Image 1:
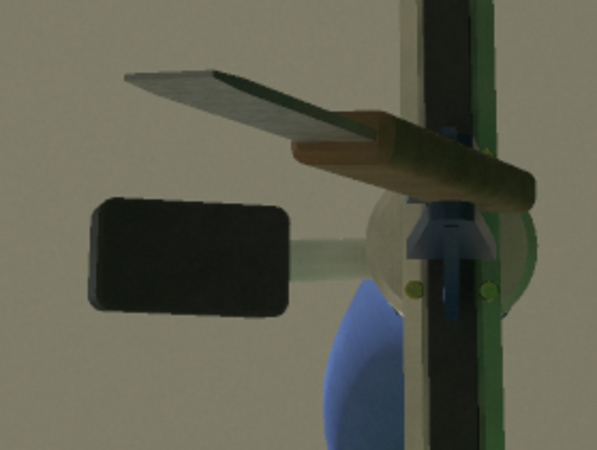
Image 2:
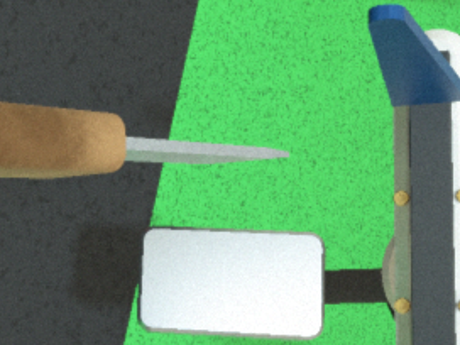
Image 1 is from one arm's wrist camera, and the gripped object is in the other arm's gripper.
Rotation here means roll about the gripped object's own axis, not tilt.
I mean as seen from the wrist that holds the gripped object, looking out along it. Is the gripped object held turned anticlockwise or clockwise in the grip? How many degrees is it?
Anticlockwise, 4 degrees

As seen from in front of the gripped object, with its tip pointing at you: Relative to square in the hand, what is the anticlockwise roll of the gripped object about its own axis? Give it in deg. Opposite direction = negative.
-4

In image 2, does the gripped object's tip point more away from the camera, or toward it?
Away

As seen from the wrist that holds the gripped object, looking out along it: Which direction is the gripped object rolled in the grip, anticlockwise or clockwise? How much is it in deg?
Anticlockwise, 4 degrees
